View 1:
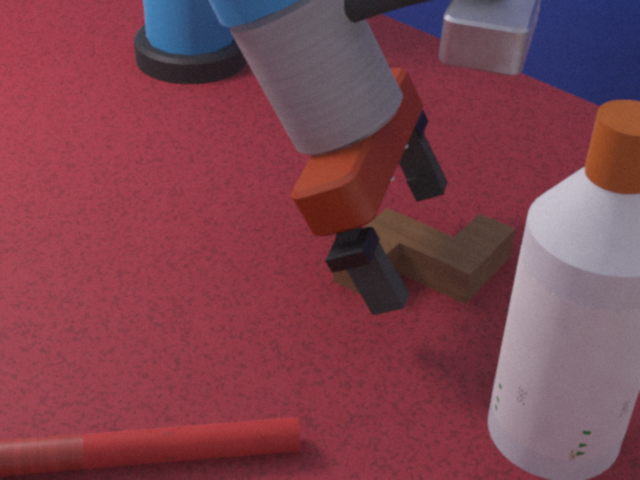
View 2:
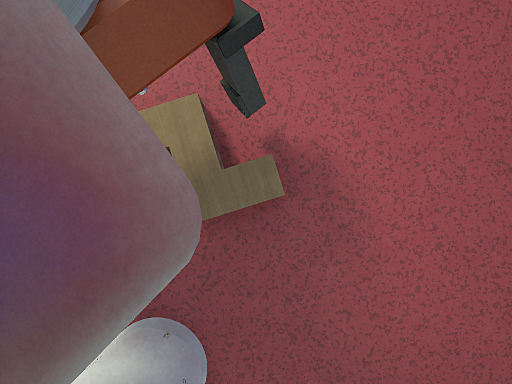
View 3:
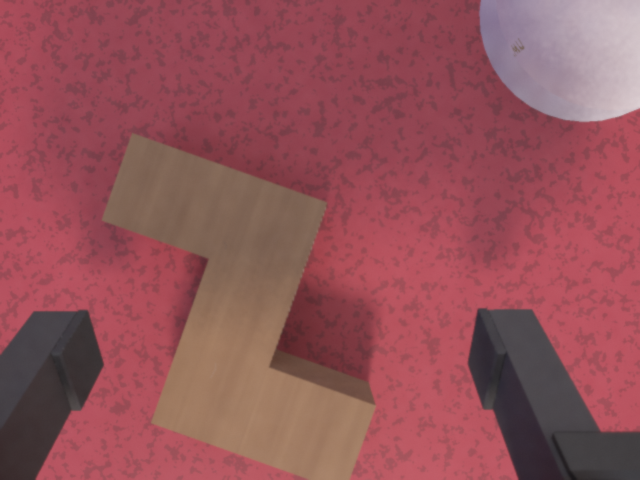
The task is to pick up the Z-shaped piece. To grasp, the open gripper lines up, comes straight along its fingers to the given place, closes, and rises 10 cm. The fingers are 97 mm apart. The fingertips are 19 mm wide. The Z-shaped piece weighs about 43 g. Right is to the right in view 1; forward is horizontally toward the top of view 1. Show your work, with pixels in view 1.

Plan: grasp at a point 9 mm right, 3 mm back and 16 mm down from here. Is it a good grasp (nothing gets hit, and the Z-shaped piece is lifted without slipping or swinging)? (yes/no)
Open fingertips: [409, 324] and [442, 223]
Their height above the table: 9 mm
Way in: clear.
The fingers overlap it by 20 mm from their tips.
Width at the pads: 29 mm
Once gripped, the pads press on it about 5° from head-on.
Weight: about 43 g
Center of mass: [425, 254]
The pads can hold that.
Answer: yes
